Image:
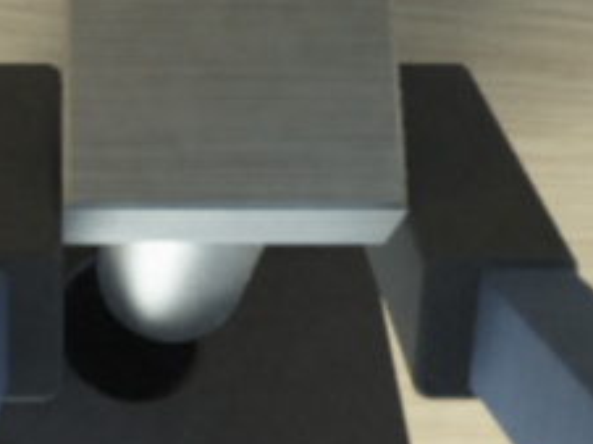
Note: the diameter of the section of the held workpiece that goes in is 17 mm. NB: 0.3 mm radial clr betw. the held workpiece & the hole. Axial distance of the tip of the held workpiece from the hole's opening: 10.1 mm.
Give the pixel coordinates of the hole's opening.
[129, 325]
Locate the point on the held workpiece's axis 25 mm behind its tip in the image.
[187, 210]
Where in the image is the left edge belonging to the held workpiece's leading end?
[97, 265]
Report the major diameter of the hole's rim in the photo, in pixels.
149
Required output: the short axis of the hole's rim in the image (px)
131
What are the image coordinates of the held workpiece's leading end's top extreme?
[170, 197]
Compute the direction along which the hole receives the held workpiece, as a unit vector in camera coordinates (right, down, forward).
[-0.28, 0.43, 0.86]
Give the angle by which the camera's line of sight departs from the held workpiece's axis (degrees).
14
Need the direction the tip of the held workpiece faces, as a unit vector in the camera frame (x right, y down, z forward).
[0.00, 0.32, 0.95]
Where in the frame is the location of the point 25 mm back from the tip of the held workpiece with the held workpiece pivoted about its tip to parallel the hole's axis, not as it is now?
[254, 181]
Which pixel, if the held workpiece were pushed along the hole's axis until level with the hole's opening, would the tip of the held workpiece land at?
[142, 298]
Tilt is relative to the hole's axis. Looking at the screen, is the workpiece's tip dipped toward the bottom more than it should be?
No
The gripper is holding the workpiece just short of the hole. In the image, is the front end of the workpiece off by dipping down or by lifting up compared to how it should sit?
up
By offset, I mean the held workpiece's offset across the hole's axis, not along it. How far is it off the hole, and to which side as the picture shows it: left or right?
1.7 mm to the right
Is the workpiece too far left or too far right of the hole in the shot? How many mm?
Right, 1.7 mm
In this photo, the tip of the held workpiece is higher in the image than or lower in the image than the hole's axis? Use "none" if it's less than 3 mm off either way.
Higher
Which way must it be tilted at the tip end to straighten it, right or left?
left
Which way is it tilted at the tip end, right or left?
right
